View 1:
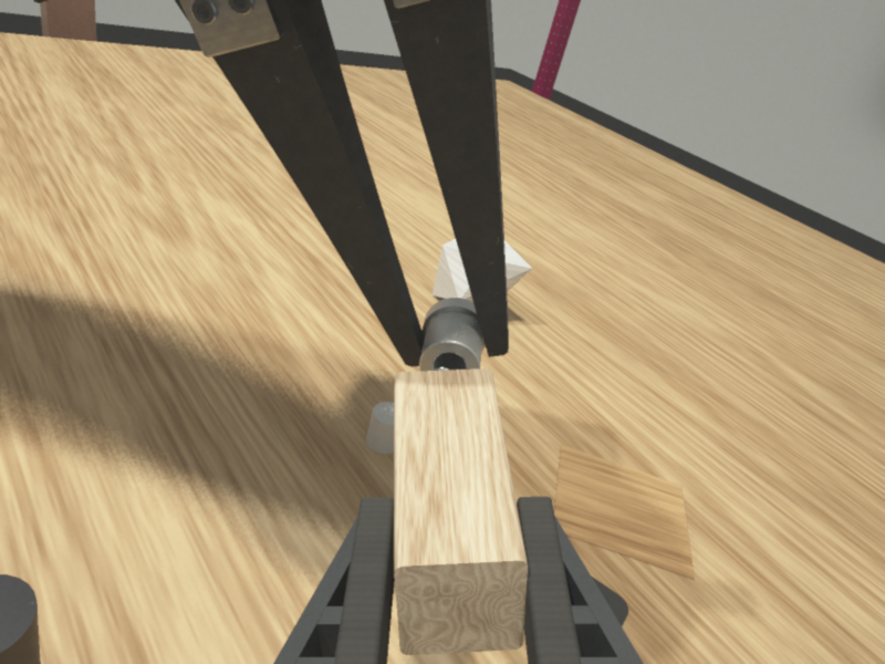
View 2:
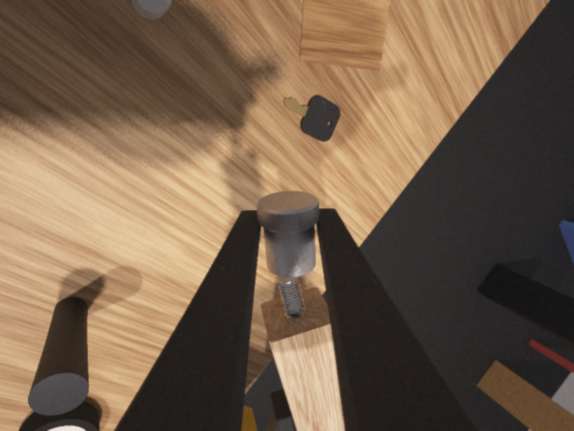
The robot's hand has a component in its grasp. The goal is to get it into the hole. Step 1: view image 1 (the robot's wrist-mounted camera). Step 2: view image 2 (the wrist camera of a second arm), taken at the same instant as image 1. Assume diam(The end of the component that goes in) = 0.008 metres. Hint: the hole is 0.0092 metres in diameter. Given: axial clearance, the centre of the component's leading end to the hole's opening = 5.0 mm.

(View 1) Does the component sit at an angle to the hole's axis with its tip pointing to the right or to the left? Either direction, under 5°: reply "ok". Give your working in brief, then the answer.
Tip at x=441, y=379
50 mm back along its center line: x=452, y=507
If it were straight, that would be at x=418, y=516
The difference has a component of 32.5 px to the right
At about 4.86 px/mm, that's 32.5 / 4.86 = 6.7 mm
Its tail end leans asin(6.7 / 50) = 8° that way, so its tip points to the left
Final answer: left
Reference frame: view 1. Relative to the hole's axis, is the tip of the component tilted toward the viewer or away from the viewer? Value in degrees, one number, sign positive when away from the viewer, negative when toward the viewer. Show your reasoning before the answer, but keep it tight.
If it were straight, the component would be seen about 35° from end-on
It's seen about 31° from end-on
Its tail end leans 35 - 31 = 4° toward the viewer, so its tip points away from the viewer
Final answer: 4
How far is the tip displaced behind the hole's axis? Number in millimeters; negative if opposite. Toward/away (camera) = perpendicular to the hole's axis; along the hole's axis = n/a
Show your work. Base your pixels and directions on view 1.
View 1: tip at x=441, y=379, hole at x=449, y=367
View 2: tip at x=286, y=276, hole at x=291, y=264
Let g be the gap along the axis, d the offset away from view 1's camera, and s the offset to the right in view 1
s ≈ -1.6 mm
In view 1 it looks 3.6 mm out along the axis: 0.56 g + 0.83 d + 0.01 s = 3.6
In view 2 it looks 4.1 mm out along the axis: 0.86 g - 0.48 d - 0.17 s = 4.1
Solving: g = 5.0 mm, d = 1.0 mm
Final answer: 1.0
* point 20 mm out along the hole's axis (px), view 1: x=442, y=410
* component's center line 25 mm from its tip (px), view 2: x=300, y=332
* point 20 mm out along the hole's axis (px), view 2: x=294, y=311
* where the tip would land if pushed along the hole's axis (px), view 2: x=286, y=264
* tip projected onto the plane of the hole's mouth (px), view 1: x=443, y=369
